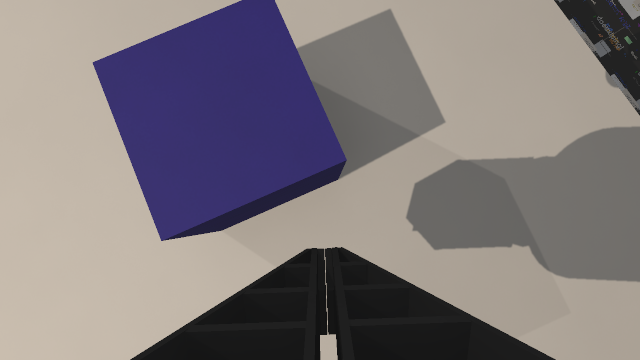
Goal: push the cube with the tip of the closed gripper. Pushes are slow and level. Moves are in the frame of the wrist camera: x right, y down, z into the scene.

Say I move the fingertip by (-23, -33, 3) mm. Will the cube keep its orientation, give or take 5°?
Yes.

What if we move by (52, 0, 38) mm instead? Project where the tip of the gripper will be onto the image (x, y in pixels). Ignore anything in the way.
(440, 246)

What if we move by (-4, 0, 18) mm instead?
(314, 257)
